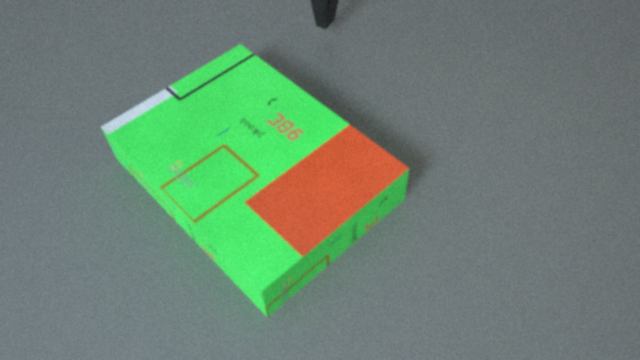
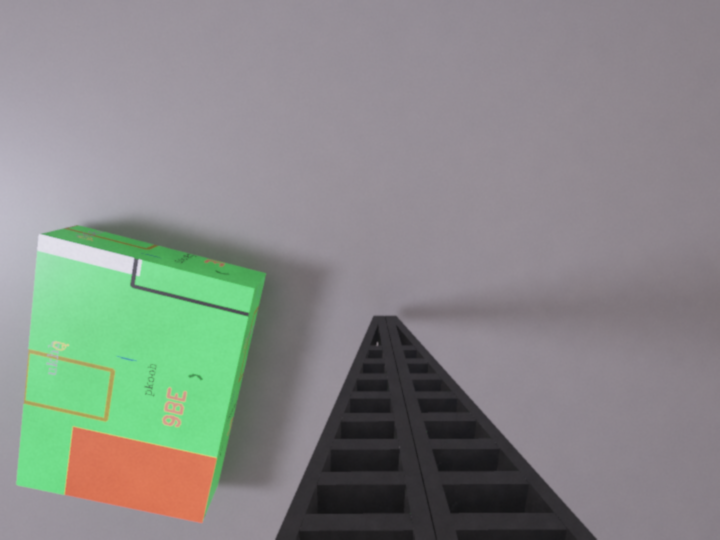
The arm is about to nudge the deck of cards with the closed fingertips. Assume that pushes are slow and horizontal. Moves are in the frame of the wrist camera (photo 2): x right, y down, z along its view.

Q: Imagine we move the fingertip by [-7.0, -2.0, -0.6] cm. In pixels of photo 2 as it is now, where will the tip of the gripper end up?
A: [146, 255]

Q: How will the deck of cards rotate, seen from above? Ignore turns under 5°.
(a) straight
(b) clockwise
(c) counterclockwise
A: c

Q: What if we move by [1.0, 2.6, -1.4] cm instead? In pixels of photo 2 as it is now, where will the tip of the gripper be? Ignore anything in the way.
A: [423, 424]
